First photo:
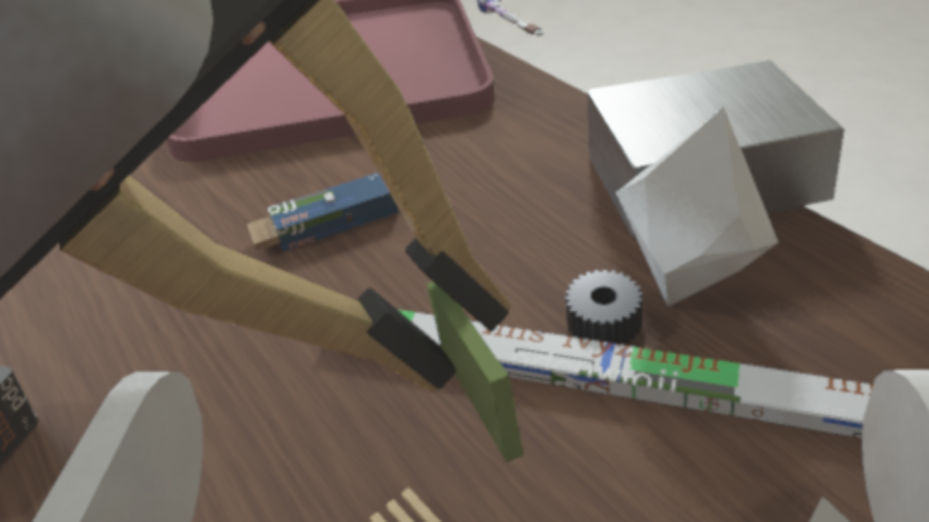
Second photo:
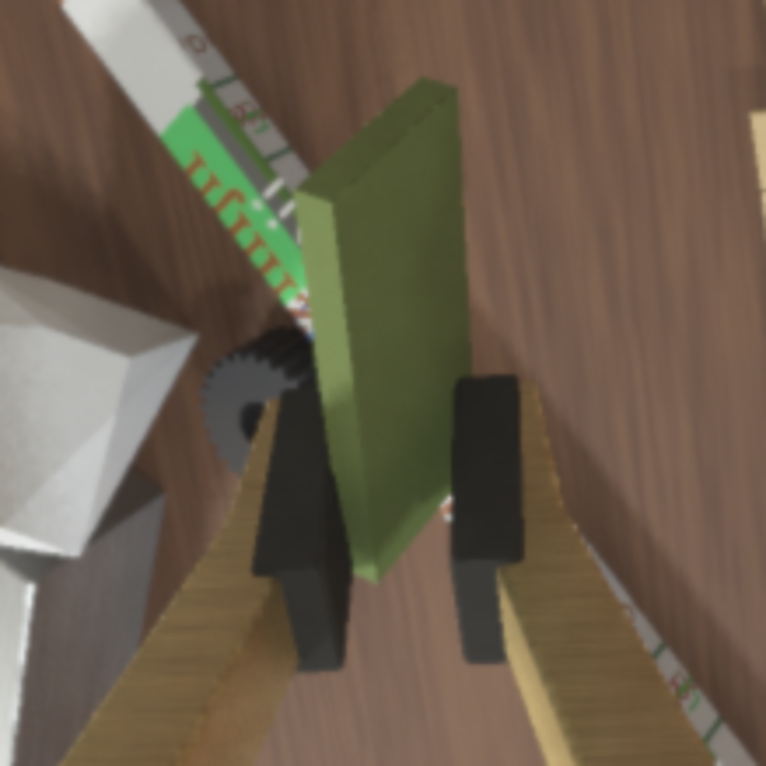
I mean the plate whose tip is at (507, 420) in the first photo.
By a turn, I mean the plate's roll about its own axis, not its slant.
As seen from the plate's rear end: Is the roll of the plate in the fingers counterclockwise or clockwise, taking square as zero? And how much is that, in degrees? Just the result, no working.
Counterclockwise, 31°
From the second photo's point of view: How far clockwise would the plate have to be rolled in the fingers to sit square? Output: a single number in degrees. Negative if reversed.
-31
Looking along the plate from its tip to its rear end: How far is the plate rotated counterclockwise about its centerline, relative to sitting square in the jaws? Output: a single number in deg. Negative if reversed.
-31
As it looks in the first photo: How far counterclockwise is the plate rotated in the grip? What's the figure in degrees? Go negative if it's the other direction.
-31
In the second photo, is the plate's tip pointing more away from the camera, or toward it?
Toward
